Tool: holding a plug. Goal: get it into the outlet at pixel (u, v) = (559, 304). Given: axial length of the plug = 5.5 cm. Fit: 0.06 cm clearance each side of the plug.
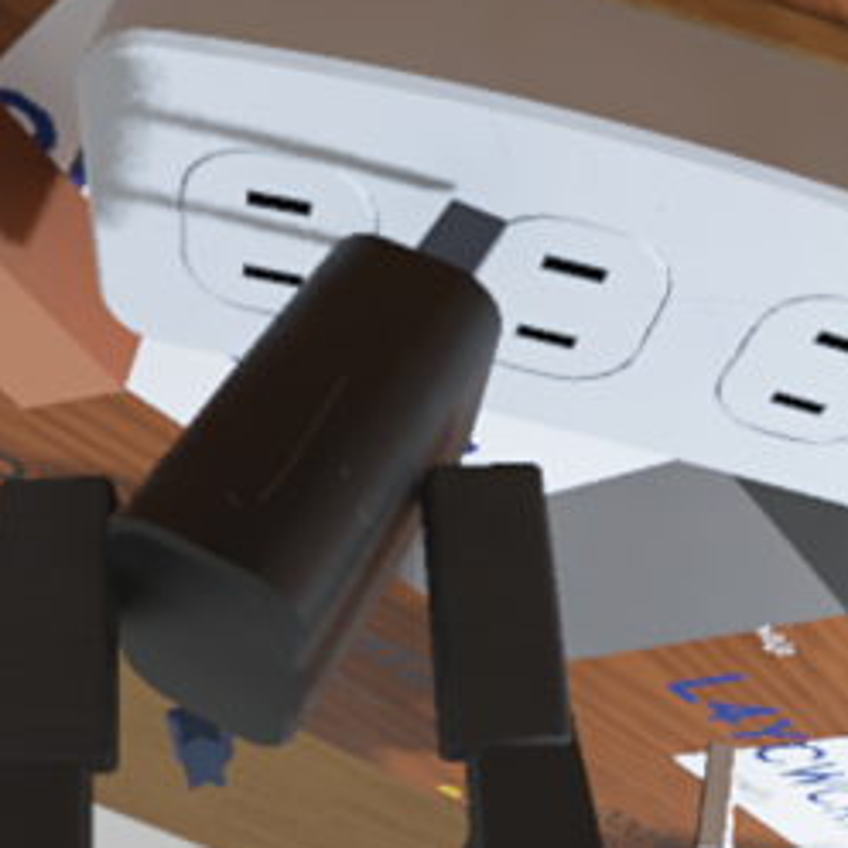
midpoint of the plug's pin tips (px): x=470, y=257
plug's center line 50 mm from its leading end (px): x=228, y=607
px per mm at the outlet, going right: 8.7
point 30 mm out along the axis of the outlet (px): x=535, y=533
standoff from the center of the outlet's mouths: 3.0 mm
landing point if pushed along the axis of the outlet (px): x=473, y=237

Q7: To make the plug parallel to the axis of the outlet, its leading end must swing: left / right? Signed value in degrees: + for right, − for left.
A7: -17

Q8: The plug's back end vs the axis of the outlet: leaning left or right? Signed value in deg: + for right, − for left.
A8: -17

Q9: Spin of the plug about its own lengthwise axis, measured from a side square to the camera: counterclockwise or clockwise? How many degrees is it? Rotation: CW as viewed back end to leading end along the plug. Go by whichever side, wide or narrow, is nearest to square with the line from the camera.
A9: counterclockwise, 16°

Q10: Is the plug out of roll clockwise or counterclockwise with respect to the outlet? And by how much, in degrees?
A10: counterclockwise, 3°

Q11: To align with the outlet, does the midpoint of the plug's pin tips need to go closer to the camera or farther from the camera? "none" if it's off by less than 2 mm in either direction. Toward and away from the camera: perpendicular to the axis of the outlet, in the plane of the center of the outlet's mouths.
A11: farther

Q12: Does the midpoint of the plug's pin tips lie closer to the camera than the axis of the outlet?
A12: yes

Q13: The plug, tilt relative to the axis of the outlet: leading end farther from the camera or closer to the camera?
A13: farther

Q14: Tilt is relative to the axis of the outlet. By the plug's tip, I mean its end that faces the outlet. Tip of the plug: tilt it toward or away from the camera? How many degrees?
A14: Toward, 9°

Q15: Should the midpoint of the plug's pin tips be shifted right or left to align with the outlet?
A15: right

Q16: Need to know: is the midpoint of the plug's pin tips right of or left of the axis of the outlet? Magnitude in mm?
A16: left, 10.4 mm
